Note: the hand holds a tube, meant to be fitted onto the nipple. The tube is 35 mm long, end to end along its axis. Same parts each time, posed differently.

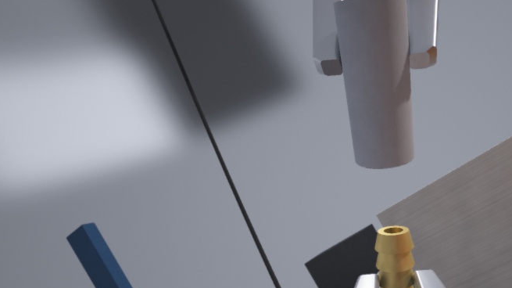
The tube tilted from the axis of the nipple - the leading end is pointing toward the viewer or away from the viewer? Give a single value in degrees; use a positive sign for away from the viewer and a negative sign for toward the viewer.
14.7
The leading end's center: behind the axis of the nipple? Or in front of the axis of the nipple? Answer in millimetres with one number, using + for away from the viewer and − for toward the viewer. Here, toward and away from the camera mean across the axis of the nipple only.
-5.7
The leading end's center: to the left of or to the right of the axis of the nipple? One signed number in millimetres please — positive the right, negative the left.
-1.1
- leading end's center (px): (384, 158)
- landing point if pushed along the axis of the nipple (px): (389, 236)

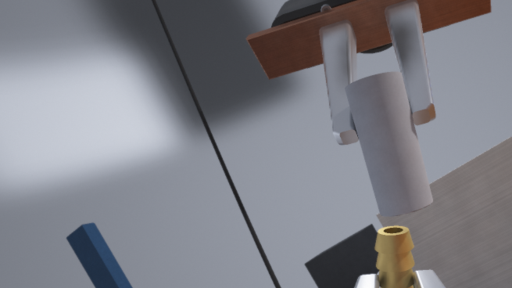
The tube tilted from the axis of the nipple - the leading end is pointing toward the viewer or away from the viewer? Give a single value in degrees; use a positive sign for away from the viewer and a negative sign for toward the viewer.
-1.3
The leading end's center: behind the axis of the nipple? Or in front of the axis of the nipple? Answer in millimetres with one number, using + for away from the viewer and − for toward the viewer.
-2.1
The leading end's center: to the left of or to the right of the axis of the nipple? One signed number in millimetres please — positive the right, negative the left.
4.1
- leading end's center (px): (406, 207)
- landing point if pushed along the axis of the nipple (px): (407, 231)

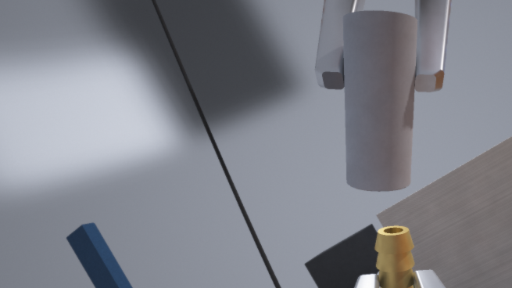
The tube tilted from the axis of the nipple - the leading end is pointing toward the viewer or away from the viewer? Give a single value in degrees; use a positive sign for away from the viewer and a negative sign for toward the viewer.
6.9
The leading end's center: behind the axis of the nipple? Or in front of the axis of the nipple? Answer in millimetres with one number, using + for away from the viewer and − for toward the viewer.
-12.5
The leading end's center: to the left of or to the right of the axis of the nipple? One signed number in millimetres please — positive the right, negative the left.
-3.1
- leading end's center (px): (378, 182)
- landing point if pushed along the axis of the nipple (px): (382, 245)

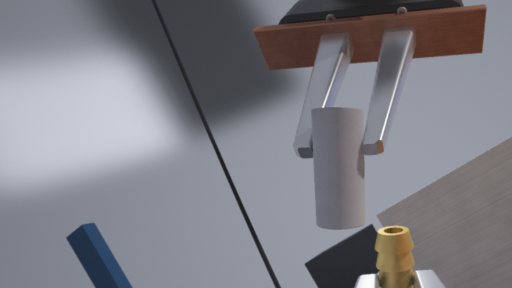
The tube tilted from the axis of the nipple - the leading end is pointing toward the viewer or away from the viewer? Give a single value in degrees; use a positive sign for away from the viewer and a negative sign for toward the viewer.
-1.7
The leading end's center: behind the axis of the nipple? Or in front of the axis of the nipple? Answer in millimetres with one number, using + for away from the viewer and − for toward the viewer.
10.1
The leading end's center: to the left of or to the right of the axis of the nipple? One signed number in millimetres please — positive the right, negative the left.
-15.5
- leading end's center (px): (341, 223)
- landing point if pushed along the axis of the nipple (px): (341, 225)

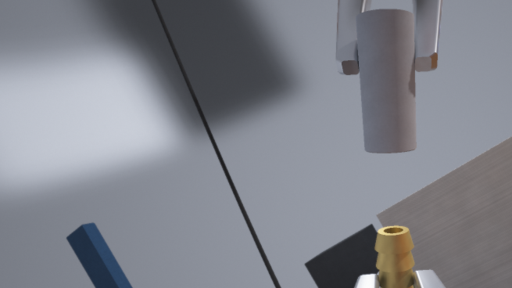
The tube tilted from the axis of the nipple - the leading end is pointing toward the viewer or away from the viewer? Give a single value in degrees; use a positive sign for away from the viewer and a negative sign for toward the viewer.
5.7
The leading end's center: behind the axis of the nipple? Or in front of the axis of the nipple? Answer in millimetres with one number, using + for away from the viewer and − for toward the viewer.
6.2
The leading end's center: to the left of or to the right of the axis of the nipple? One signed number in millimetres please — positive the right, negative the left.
0.6
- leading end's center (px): (390, 149)
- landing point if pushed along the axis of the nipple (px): (394, 224)

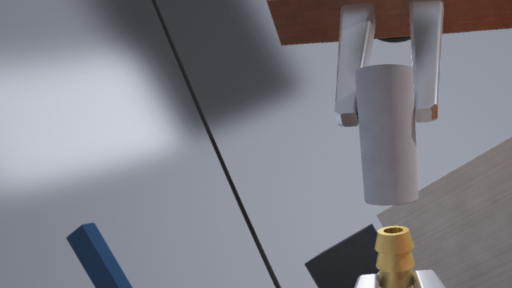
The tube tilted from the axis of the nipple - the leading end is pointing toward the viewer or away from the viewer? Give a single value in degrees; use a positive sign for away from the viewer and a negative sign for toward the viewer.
0.0
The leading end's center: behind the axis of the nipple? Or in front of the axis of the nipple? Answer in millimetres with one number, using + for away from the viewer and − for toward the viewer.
0.0
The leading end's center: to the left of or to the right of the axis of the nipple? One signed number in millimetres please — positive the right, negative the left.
0.0
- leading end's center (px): (391, 199)
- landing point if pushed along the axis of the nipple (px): (393, 230)

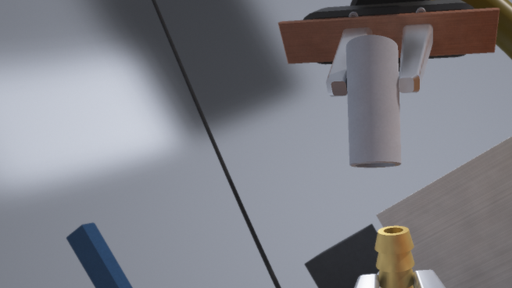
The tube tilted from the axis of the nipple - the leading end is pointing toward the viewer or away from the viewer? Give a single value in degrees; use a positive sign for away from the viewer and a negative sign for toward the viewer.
-10.8
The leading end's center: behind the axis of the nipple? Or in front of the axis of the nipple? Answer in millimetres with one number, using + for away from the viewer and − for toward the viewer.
6.0
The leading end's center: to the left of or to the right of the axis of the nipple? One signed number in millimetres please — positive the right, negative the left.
-4.0
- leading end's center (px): (375, 165)
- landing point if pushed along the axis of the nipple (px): (379, 225)

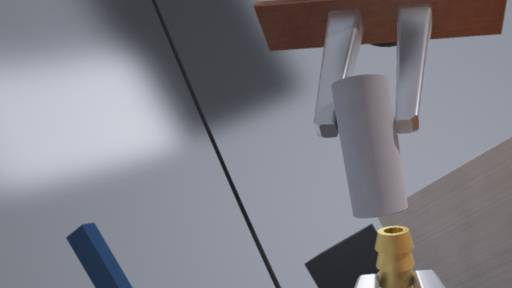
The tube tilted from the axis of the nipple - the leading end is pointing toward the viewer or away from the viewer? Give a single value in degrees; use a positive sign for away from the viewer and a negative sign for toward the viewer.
-4.0
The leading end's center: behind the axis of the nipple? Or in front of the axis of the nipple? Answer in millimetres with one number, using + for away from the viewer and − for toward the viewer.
-2.9
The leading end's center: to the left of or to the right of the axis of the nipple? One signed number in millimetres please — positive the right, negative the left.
-3.2
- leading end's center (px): (380, 211)
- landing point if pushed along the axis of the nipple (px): (382, 234)
